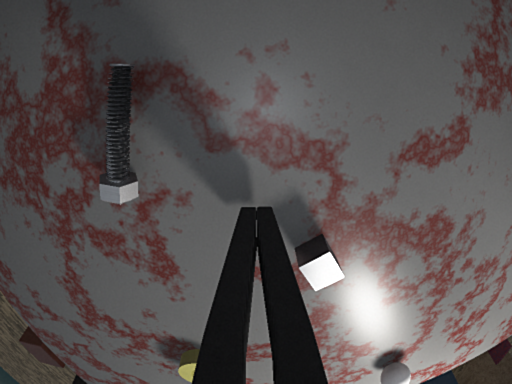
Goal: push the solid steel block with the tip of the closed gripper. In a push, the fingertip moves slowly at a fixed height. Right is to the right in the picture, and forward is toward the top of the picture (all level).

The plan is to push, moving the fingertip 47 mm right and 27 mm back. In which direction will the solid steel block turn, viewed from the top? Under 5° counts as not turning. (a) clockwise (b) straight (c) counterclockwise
a

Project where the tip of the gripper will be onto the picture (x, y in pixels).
(324, 253)

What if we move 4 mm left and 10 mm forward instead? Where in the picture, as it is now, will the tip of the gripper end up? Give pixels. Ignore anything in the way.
(249, 207)

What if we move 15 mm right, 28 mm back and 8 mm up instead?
(279, 263)

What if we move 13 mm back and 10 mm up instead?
(256, 248)
